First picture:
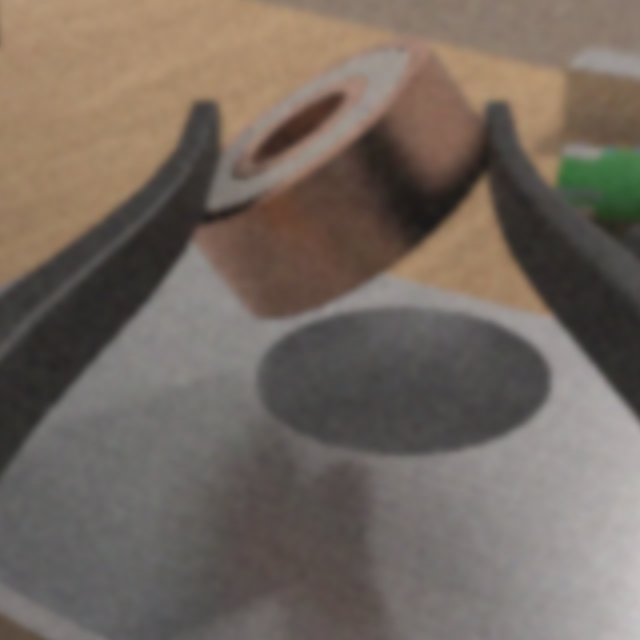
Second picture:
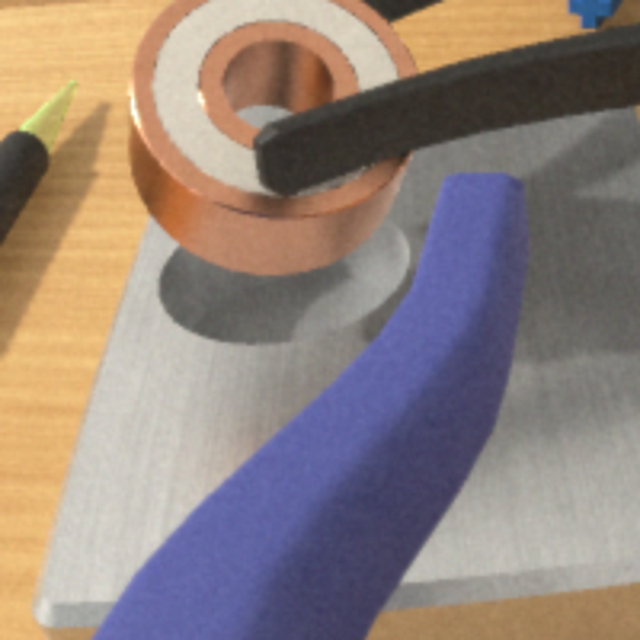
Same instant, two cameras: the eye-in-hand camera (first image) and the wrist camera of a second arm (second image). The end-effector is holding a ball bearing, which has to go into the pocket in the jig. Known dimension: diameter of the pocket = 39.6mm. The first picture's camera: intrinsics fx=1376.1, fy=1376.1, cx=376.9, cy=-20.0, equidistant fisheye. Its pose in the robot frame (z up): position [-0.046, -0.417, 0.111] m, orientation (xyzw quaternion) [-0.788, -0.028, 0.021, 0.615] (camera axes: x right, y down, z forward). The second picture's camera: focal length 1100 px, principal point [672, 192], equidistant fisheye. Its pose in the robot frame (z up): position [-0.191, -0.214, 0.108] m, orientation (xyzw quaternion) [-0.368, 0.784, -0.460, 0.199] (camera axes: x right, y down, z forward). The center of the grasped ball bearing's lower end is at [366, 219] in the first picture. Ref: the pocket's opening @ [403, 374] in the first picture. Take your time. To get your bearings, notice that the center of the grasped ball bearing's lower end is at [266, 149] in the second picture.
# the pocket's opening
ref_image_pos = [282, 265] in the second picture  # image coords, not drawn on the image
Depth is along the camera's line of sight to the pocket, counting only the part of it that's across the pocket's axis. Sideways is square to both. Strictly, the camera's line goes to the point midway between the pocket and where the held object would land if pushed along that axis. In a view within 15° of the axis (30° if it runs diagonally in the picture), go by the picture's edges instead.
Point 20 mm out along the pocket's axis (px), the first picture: [405, 239]
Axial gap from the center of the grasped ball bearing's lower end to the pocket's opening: 22.2 mm
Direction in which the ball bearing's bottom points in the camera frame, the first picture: [0.56, 0.81, 0.19]
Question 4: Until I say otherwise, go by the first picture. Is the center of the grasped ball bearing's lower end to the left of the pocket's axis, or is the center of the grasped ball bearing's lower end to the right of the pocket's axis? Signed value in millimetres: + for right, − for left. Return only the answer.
-4.9
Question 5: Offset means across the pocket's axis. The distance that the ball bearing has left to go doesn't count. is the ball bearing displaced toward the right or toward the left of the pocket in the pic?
toward the left
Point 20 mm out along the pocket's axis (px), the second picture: [261, 148]
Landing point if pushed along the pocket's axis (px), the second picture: [289, 282]
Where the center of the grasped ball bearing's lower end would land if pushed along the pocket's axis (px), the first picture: [367, 369]
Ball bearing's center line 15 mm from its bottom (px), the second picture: [279, 85]
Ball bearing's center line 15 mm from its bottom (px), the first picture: [299, 127]
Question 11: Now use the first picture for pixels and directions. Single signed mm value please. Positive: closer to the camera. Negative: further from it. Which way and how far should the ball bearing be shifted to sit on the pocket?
1.3
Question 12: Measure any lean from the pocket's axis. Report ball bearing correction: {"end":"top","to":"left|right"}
{"end":"top","to":"right"}
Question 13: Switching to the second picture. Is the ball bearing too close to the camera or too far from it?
Too close
